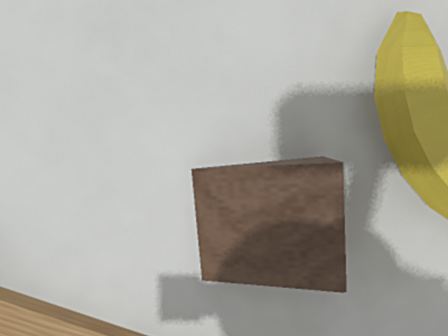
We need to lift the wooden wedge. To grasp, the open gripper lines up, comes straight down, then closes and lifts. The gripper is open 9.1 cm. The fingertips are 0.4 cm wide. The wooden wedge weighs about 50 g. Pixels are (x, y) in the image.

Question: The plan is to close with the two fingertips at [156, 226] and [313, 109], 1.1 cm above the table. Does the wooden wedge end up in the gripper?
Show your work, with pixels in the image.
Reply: Way in: clear.
The fingers overlap it by 0.7 cm from their tips.
They meet a corner or a slope.
That's too steep for friction to hold.
Answer: No.
